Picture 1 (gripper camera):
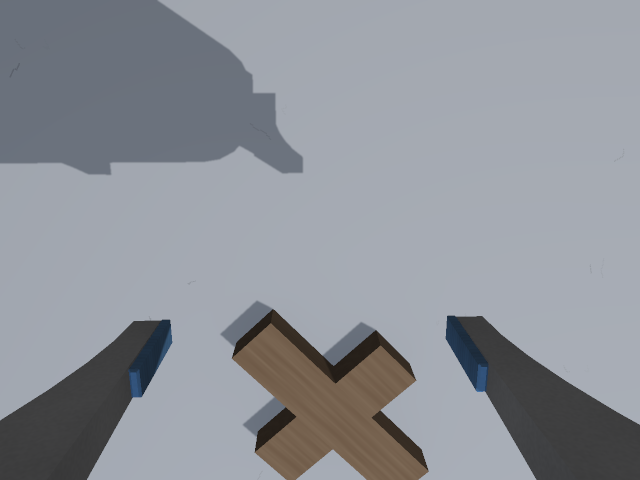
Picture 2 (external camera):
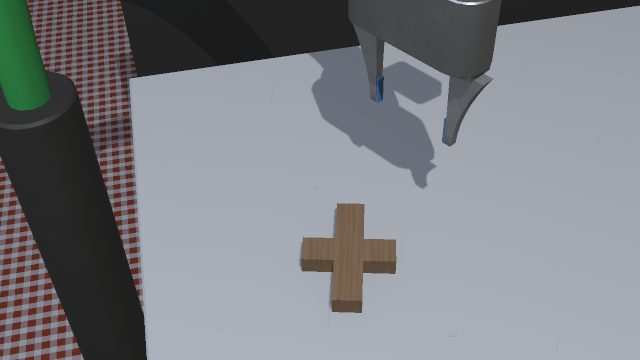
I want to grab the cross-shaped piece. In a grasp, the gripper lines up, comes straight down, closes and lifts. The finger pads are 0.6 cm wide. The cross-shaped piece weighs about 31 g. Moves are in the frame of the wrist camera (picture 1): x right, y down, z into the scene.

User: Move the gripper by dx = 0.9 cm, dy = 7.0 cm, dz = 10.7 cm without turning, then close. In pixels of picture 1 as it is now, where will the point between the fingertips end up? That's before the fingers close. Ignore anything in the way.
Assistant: [334, 442]

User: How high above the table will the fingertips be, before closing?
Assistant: 1.0 cm

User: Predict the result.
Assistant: A finger hits the cross-shaped piece on the way in.

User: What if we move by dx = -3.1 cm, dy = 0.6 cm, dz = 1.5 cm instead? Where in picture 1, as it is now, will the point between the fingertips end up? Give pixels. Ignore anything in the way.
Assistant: [196, 340]
